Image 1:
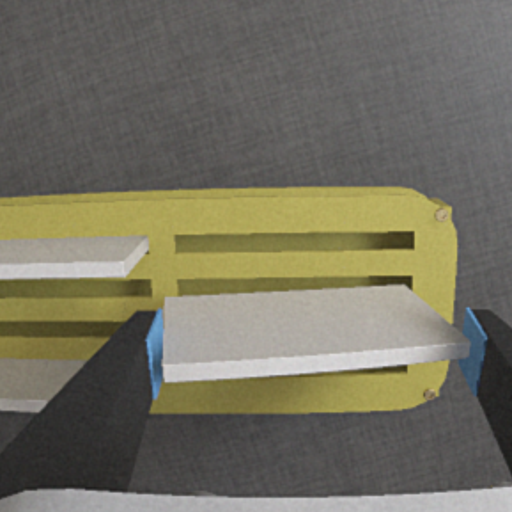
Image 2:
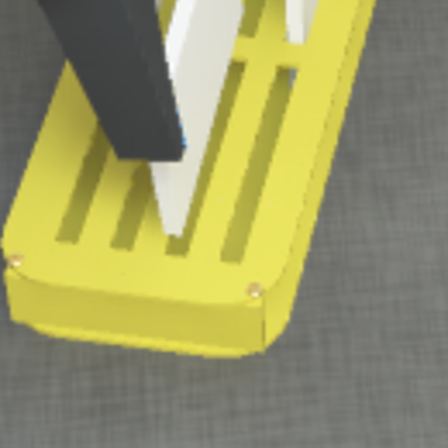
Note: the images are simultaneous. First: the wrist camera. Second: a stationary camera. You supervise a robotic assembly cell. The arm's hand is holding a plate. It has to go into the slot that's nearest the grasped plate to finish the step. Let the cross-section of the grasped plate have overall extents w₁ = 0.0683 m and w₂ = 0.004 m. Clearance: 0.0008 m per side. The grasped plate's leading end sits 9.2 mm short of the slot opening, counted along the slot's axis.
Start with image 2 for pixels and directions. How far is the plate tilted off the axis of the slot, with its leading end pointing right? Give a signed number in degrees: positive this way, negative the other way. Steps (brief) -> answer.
Leading end at [205, 120]
30 mm back along its center line: [191, 43]
If it were straight, that would be at [196, 27]
The difference has a component of 7.0 px left
At about 4.29 px/mm, that's 7.0 / 4.29 = 1.6 mm
Its back end leans asin(1.6 / 30) = 3° that way, so its leading end points right
Answer: 3

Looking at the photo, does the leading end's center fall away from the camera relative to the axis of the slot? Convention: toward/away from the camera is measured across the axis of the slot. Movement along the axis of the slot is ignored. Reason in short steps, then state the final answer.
Image 2: leading end at [205, 120], slot at [207, 153]
Image 1: leading end at [288, 297], slot at [295, 286]
Let g be the gap along the axis, d the offset away from image 2's camera, and s the offset to the right in image 2
s ≈ 0.2 mm
In image 2 it looks 8.1 mm out along the axis: 0.71 g + 0.7 d = 8.1
In image 1 it looks -2.2 mm across the axis (right is positive): -0.98 d - 0.21 s = -2.2
Solving: g = 9.2 mm, d = 2.2 mm
Answer: yes

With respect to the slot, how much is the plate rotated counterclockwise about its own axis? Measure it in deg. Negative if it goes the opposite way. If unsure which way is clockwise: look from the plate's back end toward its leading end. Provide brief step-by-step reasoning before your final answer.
Across its leading end, its midline runs from [197, 119] to [213, 121]
Matched to the slot, that would run from [197, 119] to [213, 120]
So it's rolled about 1° clockwise
Answer: -1

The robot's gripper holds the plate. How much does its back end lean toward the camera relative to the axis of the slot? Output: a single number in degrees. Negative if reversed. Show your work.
If it were straight, the plate would be seen about 46° from end-on
It's seen about 37° from end-on
Its back end leans 46 - 37 = 9° toward the camera, so its leading end points away from the camera
Answer: 9
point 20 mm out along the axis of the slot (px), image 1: [297, 309]
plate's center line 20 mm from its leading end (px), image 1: [303, 323]
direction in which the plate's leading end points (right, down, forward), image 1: [-0.17, -0.27, 0.95]
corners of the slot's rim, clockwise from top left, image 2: [226, 55], [248, 58], [186, 257], [163, 255]
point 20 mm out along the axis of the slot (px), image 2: [201, 93]
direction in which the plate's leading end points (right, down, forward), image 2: [0.03, 0.52, 0.85]
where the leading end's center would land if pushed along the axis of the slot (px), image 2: [207, 147]
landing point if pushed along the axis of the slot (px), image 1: [288, 287]
